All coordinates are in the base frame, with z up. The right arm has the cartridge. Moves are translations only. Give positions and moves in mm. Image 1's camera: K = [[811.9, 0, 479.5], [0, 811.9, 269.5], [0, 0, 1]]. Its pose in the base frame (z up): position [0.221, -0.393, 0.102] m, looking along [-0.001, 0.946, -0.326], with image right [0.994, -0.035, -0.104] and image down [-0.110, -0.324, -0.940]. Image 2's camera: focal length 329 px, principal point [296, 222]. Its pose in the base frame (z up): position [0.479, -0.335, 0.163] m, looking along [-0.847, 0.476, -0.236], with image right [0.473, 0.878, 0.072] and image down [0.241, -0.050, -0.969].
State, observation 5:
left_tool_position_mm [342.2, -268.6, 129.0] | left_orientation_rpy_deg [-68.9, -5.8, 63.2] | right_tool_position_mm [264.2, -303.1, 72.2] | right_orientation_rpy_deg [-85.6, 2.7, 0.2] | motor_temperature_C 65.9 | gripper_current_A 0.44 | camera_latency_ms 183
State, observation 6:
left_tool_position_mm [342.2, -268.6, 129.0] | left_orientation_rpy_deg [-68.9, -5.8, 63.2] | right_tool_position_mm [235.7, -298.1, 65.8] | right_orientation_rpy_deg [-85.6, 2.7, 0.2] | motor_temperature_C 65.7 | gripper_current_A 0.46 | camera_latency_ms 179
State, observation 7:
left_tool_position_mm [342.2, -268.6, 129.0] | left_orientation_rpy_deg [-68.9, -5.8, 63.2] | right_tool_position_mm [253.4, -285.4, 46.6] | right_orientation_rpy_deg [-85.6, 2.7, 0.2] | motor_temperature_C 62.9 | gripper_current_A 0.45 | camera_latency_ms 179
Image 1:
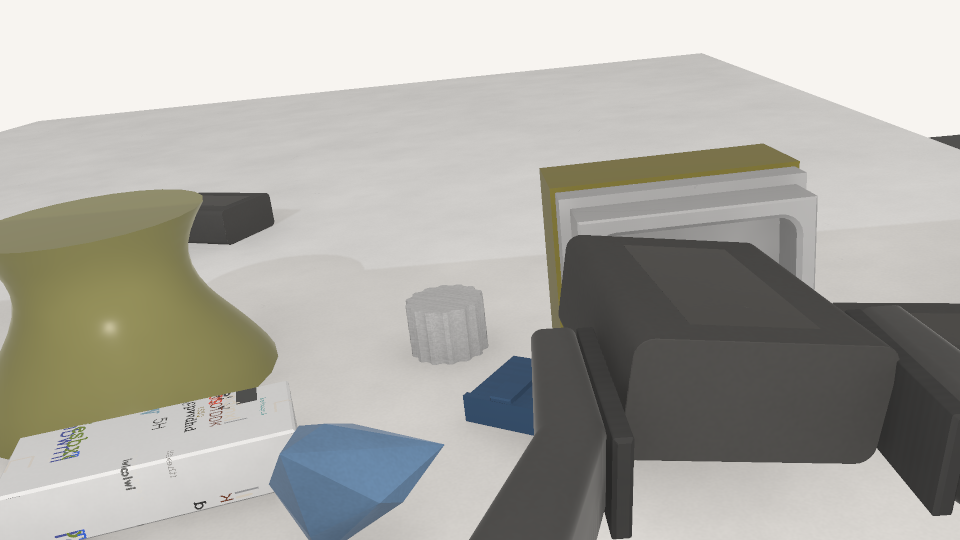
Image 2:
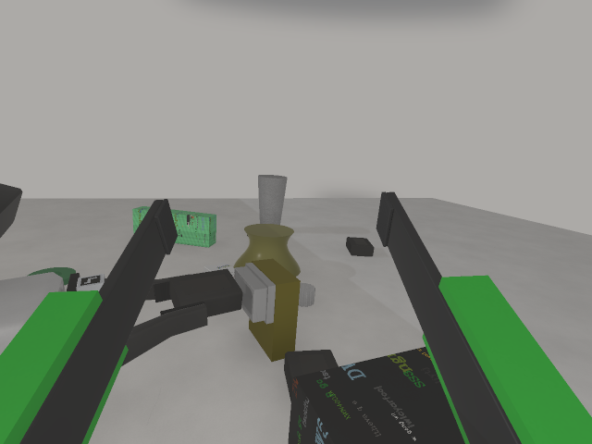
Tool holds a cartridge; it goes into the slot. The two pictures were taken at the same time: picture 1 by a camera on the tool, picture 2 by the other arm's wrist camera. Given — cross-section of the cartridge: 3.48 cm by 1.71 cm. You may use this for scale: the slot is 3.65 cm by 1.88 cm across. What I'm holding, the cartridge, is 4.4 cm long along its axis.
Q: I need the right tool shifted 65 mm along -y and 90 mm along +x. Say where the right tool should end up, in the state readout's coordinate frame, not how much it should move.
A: [343.4, -350.4, 46.6]

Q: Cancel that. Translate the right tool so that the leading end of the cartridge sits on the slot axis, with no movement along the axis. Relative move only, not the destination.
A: [8.7, 0.0, -1.2]

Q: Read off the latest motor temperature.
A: 62.9 C
